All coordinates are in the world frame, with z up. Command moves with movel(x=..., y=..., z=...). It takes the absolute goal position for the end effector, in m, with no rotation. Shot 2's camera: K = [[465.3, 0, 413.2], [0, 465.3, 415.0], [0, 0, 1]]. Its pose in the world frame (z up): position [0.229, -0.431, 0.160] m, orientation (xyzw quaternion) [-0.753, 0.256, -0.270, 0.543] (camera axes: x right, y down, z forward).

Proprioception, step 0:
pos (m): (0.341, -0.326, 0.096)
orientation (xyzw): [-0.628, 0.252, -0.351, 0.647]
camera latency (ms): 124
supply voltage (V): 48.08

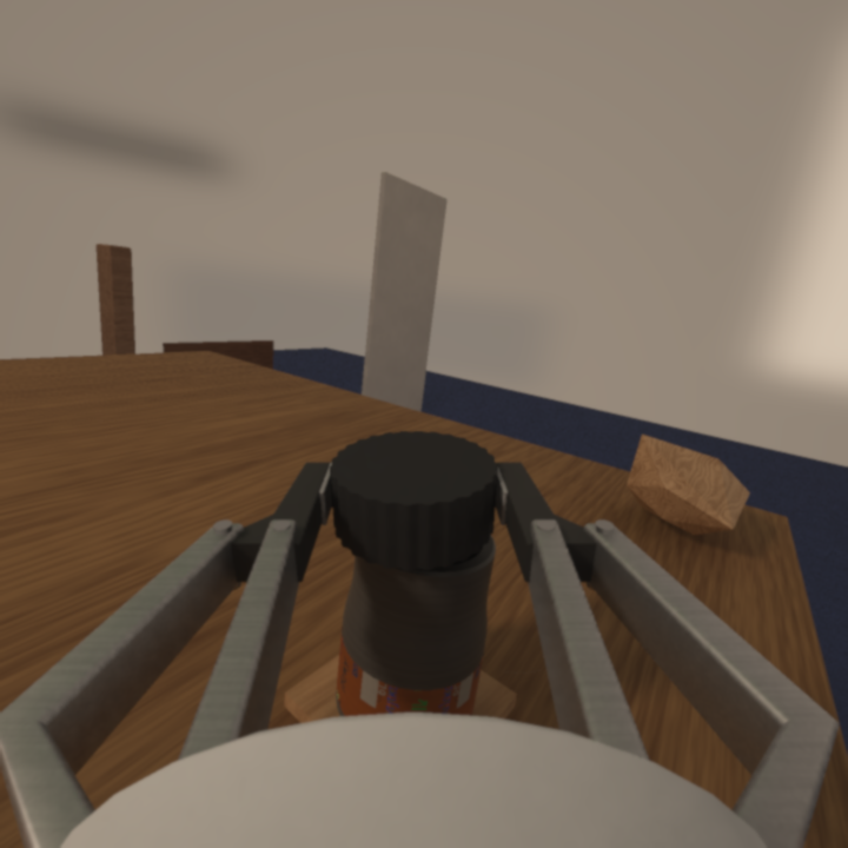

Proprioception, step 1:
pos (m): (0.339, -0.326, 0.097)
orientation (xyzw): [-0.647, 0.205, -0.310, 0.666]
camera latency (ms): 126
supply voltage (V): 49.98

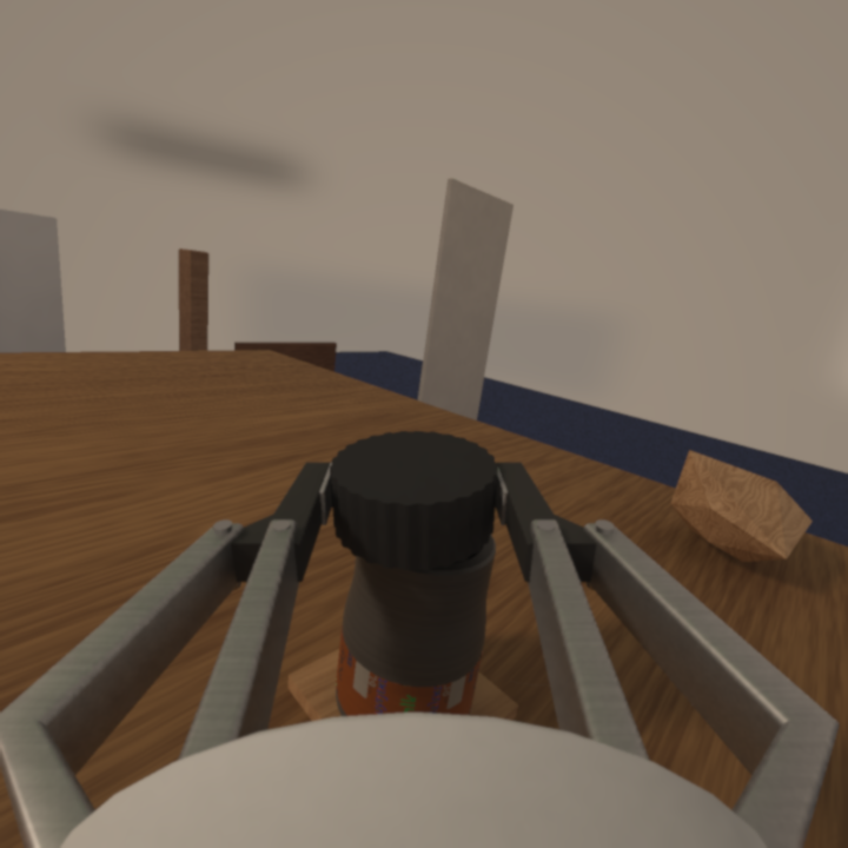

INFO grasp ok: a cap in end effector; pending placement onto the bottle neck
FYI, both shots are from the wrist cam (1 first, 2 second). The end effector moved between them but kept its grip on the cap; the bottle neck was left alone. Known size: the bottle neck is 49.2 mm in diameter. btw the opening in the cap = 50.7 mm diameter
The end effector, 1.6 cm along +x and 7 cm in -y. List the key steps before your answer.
Now at (0.339, -0.326, 0.097)
Move by (0.016, -0.070, 0.000)
x: 0.339 + 0.016 = 0.355
y: -0.326 - 0.070 = -0.396
z: 0.097 + 0.000 = 0.097
=> movel(x=0.355, y=-0.396, z=0.097)
